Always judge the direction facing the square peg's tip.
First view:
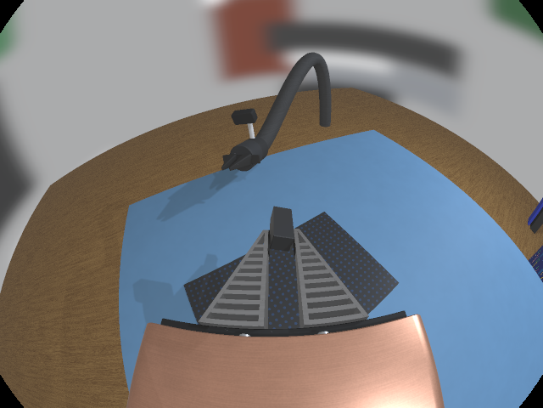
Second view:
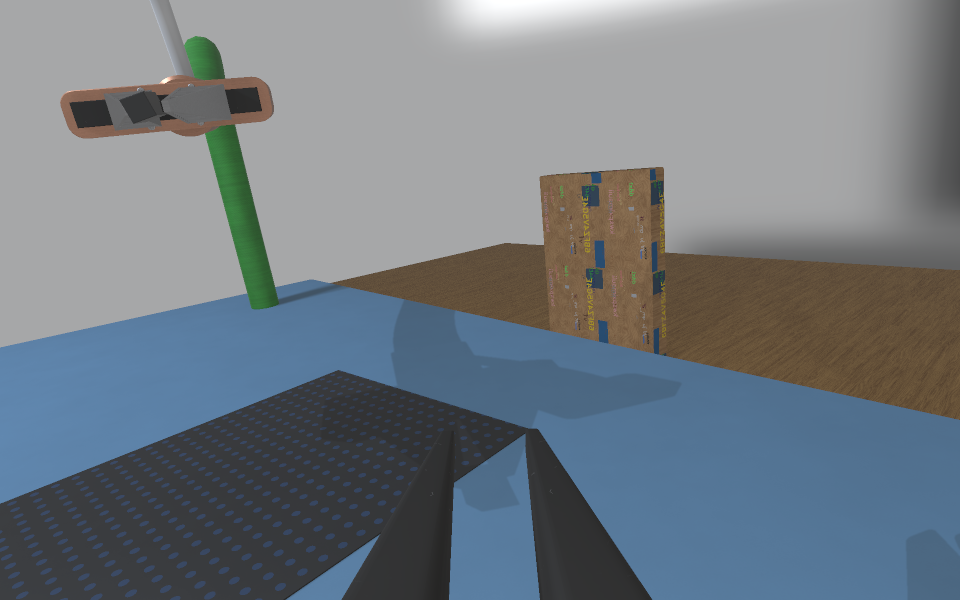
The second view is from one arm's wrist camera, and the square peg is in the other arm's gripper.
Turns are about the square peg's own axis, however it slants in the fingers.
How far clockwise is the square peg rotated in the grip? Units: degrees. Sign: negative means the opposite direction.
-14.7

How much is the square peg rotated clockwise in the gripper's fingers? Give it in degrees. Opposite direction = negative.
-14.7
